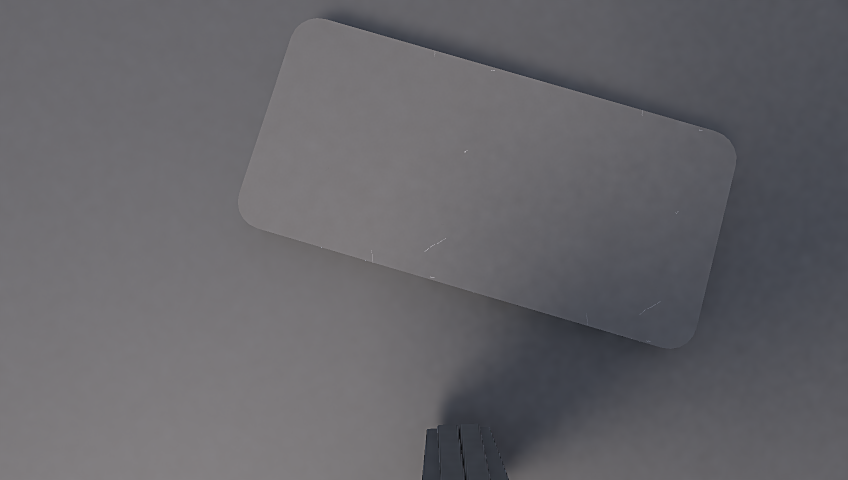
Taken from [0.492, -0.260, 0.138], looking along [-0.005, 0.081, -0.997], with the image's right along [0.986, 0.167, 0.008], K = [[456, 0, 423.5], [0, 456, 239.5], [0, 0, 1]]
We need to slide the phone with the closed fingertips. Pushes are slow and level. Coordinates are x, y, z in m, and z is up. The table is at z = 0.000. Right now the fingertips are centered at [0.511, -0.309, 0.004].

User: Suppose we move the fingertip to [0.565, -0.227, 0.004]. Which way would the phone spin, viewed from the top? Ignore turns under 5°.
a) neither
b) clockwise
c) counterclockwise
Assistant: c
